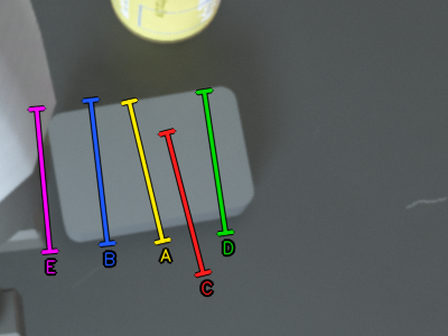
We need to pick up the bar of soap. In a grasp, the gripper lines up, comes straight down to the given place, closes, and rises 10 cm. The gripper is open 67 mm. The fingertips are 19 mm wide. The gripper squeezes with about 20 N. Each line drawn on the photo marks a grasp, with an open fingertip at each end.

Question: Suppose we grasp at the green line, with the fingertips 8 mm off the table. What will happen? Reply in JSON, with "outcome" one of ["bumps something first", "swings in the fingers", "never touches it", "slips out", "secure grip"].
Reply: {"outcome": "secure grip"}
